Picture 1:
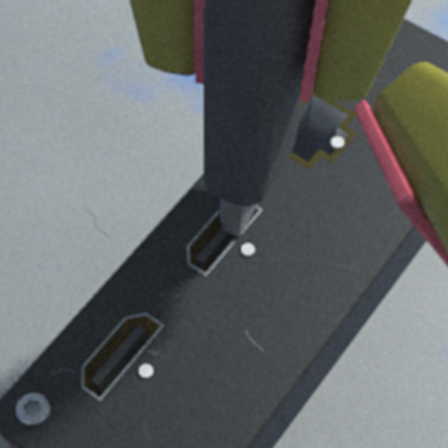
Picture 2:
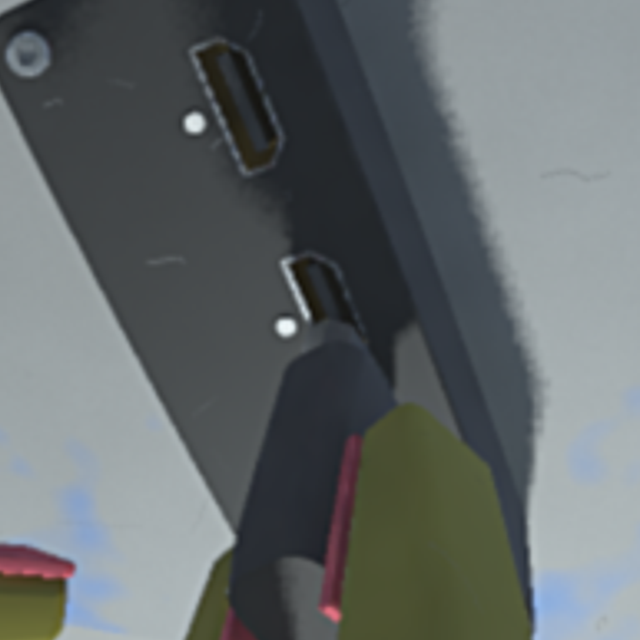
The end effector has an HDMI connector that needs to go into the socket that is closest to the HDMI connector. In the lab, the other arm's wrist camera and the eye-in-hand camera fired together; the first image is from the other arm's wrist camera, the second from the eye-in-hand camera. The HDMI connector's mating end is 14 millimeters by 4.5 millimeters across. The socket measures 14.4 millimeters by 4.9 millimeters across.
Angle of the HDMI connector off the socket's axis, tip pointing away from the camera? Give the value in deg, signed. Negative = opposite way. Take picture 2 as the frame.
0
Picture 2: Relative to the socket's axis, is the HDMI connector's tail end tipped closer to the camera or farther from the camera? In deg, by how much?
0°
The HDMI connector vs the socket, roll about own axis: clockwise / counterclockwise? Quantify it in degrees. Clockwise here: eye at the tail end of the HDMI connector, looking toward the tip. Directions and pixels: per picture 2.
counterclockwise, 10°
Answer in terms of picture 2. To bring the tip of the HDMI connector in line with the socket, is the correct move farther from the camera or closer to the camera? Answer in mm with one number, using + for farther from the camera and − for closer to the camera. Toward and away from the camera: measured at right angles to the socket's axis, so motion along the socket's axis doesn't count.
-6.1
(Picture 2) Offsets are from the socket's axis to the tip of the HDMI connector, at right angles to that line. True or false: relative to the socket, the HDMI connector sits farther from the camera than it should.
True
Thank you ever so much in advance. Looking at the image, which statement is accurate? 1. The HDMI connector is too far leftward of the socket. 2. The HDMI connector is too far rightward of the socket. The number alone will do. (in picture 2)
2
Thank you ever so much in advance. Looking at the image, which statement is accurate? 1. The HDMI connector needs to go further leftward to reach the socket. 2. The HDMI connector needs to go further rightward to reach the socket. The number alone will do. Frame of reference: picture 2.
1
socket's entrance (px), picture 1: [220, 233]
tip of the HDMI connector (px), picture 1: [245, 198]
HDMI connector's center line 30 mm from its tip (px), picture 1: [259, 50]
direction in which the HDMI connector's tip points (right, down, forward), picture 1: [0.00, 0.36, 0.93]
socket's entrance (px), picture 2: [329, 311]
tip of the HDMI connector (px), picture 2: [357, 366]
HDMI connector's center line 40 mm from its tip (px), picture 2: [317, 595]
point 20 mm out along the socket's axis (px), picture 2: [306, 400]
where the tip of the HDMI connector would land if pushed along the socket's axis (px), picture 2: [357, 366]
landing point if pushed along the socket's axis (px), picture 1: [245, 199]
